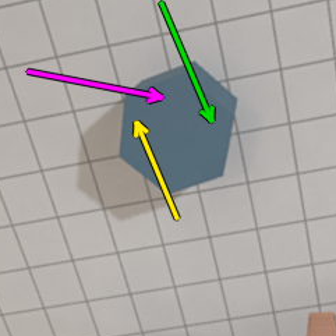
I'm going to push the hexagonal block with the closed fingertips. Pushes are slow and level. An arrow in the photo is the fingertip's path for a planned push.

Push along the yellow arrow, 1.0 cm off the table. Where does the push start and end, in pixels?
From [176, 217] to [136, 123]

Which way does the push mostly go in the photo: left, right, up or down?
up

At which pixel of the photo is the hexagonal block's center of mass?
[181, 126]

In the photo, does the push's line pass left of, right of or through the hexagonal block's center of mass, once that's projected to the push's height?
Left of it

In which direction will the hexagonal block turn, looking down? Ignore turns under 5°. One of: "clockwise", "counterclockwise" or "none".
clockwise
